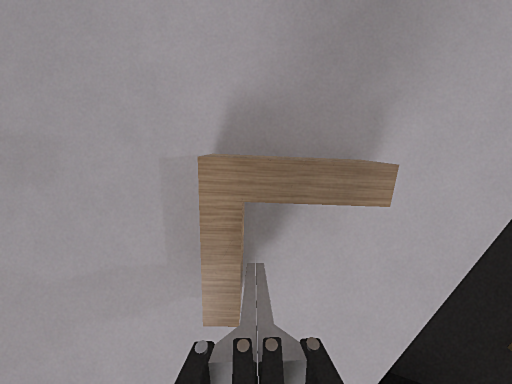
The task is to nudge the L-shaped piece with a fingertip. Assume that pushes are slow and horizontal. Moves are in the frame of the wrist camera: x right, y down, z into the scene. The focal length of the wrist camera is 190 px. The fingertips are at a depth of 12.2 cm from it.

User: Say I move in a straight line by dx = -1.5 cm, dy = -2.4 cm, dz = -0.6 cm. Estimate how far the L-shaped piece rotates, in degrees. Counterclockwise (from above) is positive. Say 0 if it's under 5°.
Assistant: -15

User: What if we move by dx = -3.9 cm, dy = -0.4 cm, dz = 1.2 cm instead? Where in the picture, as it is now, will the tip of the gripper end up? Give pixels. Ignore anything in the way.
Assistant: [201, 262]
